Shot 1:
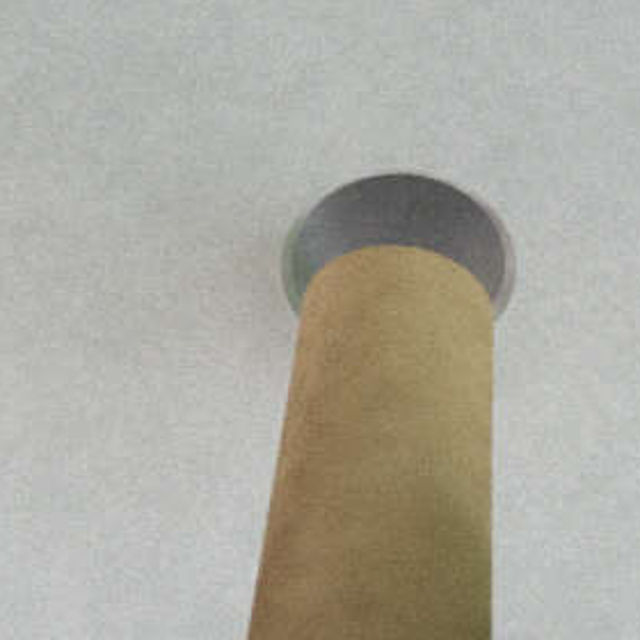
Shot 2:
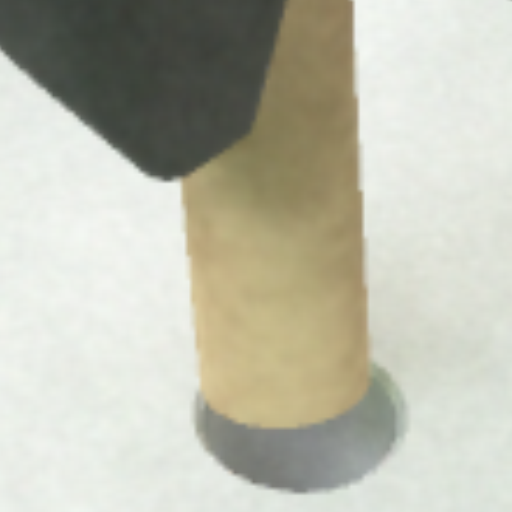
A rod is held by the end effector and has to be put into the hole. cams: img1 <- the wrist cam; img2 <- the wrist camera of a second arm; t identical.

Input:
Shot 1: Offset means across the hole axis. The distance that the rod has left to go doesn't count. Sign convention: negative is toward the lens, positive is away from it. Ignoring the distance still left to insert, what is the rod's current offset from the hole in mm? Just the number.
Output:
1

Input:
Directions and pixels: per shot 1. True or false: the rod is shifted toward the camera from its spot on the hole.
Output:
False
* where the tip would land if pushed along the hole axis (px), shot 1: (397, 291)
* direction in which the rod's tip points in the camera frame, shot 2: [0.05, 0.81, 0.59]

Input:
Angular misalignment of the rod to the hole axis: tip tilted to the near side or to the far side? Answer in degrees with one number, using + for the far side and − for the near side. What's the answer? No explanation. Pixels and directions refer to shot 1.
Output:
-10

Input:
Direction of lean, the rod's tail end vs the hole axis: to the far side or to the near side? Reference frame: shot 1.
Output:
far side
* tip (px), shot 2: (285, 378)

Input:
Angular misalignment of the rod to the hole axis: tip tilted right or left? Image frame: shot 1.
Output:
right

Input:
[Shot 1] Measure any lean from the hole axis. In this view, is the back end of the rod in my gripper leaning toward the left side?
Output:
Yes
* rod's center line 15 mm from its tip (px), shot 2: (268, 145)
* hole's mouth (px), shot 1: (397, 271)
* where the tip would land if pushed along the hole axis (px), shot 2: (284, 402)
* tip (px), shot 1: (397, 314)
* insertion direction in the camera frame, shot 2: [-0.03, 0.69, 0.72]
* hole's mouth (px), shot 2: (300, 414)
